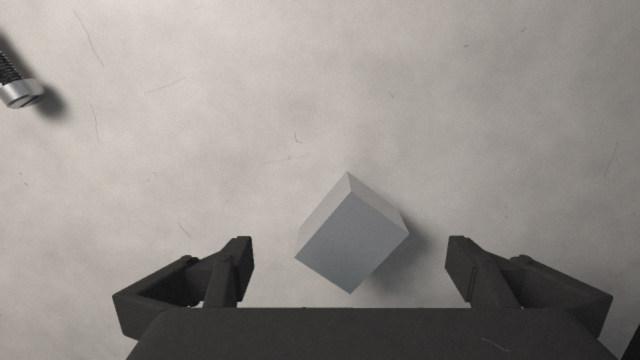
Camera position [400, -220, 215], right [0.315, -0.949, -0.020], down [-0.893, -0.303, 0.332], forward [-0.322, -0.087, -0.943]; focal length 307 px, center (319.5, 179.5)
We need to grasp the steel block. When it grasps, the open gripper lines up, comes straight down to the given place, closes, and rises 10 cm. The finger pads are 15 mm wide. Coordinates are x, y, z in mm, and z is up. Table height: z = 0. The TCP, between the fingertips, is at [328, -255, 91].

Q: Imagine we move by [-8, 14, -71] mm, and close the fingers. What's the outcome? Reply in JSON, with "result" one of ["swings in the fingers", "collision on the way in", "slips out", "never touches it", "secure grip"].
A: {"result": "collision on the way in"}
